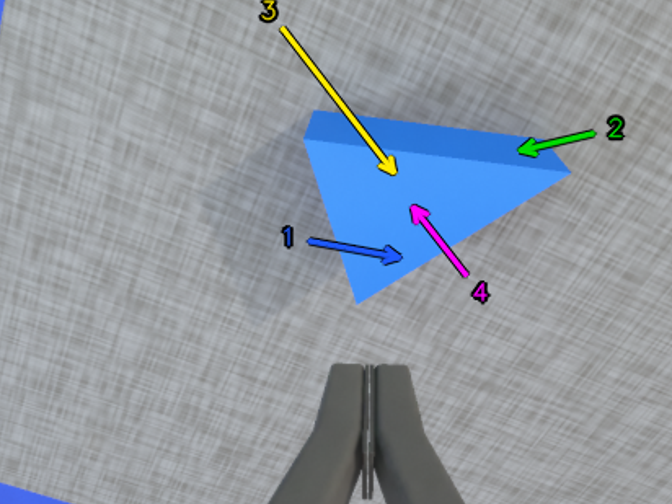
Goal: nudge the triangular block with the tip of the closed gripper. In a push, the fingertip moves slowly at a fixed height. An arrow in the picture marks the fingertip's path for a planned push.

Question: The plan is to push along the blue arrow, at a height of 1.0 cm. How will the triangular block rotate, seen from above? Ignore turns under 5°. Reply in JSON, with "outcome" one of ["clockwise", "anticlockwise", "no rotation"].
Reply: {"outcome": "anticlockwise"}
